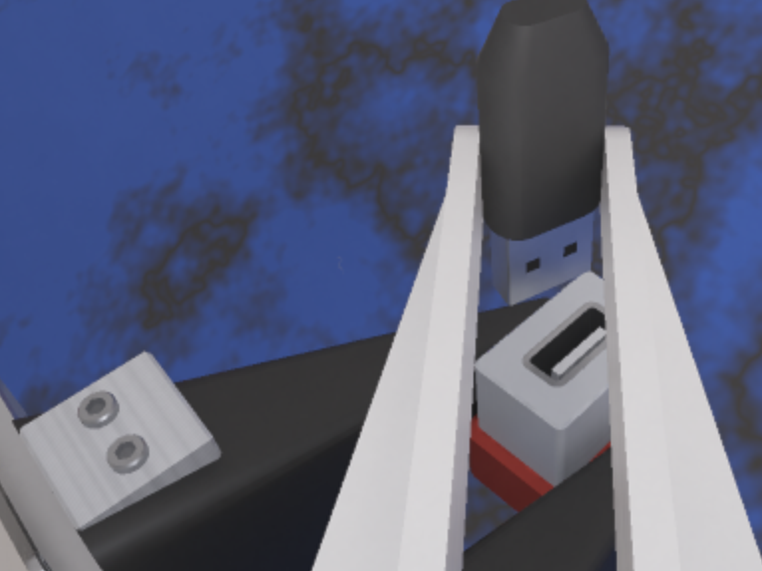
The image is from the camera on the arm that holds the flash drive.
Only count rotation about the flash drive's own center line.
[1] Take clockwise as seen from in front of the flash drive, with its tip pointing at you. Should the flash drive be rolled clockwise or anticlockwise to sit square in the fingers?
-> anticlockwise
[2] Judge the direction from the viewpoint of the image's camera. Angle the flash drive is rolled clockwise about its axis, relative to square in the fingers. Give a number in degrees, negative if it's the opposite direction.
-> -30.8
